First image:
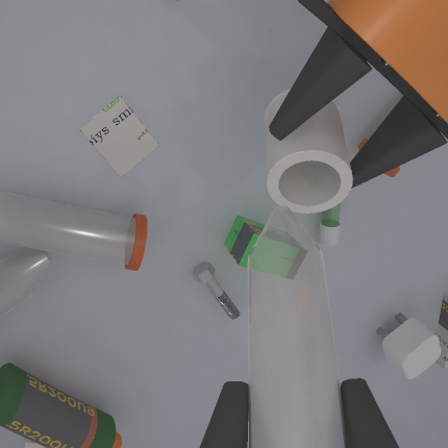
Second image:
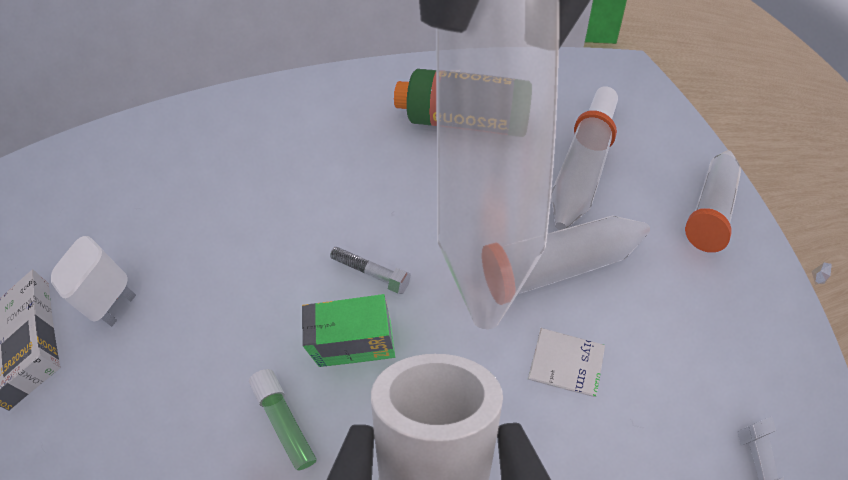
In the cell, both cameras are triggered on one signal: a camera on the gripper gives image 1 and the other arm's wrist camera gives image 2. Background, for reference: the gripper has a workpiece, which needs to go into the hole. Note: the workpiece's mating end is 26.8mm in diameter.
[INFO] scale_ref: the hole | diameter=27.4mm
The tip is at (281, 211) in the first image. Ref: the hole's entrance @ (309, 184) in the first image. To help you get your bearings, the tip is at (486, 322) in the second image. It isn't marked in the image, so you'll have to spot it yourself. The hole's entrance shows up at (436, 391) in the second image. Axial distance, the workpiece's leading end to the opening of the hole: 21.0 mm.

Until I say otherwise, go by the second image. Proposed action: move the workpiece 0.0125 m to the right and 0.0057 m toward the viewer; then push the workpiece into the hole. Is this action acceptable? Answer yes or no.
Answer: No. That move goes the wrong way. Swing the workpiece's tail end 2° away from the viewer, pivoting on its tip. Move the workpiece 0.0125 m to the left and 0.0057 m toward the viewer. Then slide it straight in.
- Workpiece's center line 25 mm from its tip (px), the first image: (285, 262)
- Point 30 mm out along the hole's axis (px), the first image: (314, 237)
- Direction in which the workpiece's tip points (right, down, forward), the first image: [-0.04, -0.70, 0.71]
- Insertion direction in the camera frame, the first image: [0.00, -0.72, 0.70]
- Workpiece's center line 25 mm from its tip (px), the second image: (491, 236)
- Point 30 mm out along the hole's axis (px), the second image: (439, 301)
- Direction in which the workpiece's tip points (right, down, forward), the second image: [0.01, 0.92, 0.39]
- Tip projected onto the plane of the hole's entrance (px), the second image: (480, 381)
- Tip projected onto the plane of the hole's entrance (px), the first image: (281, 175)
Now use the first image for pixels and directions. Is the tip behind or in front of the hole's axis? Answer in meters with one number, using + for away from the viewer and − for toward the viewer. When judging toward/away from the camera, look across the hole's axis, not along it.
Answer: -0.0063
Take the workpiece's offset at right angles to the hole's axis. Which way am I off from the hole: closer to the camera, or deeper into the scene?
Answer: Closer to the camera.
